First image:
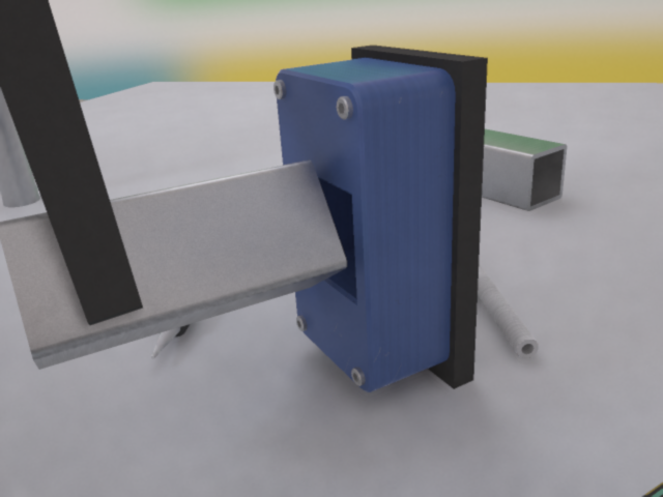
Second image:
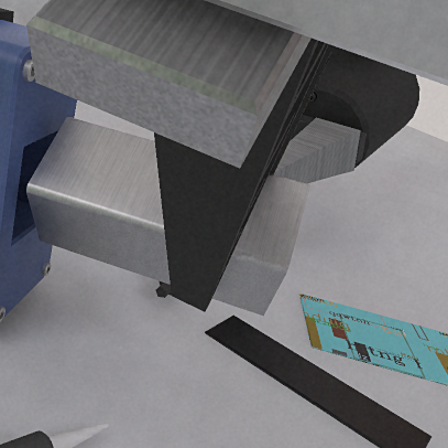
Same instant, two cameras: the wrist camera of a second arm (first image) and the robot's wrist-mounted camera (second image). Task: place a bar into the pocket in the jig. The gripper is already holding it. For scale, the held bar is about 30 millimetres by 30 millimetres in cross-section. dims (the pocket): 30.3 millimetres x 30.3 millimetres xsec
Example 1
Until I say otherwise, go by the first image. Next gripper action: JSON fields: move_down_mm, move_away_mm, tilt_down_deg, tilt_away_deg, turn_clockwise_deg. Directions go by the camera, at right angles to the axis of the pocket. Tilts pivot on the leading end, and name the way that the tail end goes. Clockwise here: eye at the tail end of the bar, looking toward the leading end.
{"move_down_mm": 2.5, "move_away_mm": 0.7, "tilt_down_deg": 1, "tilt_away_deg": 0, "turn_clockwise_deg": 35}
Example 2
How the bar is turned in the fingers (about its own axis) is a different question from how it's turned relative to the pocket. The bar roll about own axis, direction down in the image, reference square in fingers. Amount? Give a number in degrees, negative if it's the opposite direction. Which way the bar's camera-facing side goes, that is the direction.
1
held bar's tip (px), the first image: [309, 227]
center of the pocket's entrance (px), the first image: [324, 232]
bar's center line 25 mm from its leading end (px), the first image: [223, 249]
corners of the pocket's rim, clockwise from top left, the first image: [295, 168], [350, 195], [355, 301], [304, 262]
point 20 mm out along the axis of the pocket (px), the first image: [259, 250]
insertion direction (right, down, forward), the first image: [0.87, -0.25, 0.43]
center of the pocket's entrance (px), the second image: [40, 183]
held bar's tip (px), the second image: [54, 180]
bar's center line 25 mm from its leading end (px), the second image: [128, 203]
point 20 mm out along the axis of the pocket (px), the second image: [98, 202]
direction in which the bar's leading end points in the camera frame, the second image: [-0.93, -0.31, 0.20]
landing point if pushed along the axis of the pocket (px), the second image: [41, 176]
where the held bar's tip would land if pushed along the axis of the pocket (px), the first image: [323, 223]
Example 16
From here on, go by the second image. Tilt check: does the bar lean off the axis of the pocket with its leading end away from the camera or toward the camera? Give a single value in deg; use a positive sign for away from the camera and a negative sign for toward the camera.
0
